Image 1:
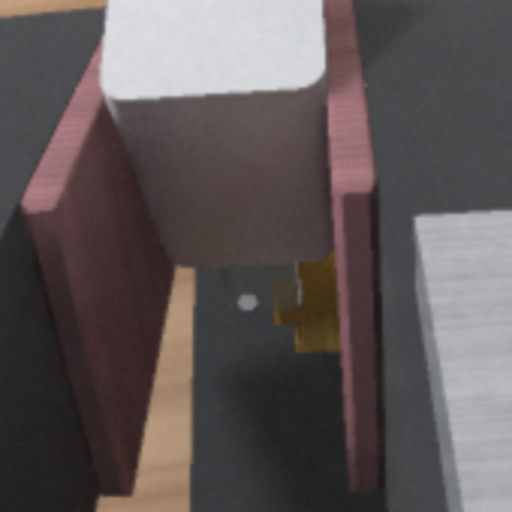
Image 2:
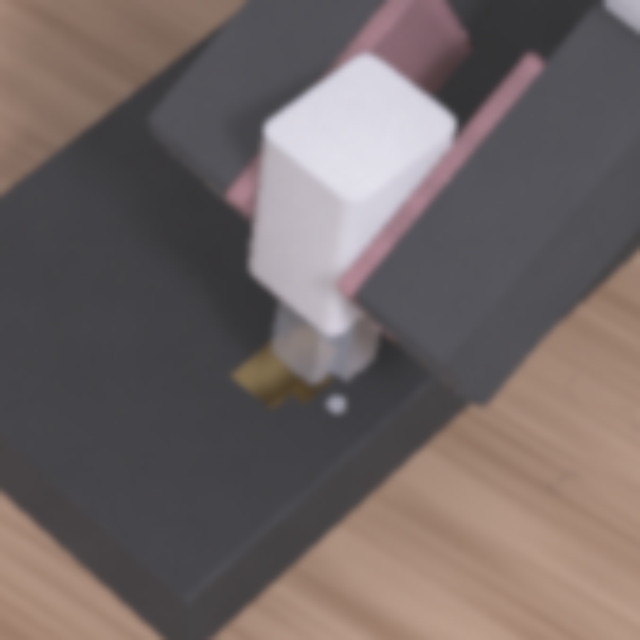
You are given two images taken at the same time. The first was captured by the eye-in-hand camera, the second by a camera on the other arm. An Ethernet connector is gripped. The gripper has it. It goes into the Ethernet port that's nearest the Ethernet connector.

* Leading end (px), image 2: (325, 342)
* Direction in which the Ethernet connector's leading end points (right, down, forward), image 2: [-0.07, 0.54, 0.84]
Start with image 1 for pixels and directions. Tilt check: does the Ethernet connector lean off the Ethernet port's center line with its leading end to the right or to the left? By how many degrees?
0°
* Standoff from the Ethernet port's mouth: 10.6 mm
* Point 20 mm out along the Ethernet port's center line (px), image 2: (291, 271)
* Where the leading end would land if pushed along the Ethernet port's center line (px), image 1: (274, 306)
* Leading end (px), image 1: (265, 257)
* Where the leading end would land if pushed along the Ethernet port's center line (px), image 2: (321, 389)
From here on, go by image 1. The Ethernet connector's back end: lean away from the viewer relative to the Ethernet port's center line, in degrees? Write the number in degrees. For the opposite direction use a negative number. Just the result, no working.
-4
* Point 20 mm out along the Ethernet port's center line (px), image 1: (319, 197)
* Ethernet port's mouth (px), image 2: (286, 363)
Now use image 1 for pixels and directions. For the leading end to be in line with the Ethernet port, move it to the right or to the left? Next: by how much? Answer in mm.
Right, 5.7 mm
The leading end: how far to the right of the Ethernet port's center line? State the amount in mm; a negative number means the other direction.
-5.7
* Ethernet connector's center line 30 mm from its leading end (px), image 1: (229, 73)
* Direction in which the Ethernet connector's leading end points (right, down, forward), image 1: [0.08, 0.51, 0.86]
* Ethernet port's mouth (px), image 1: (326, 300)
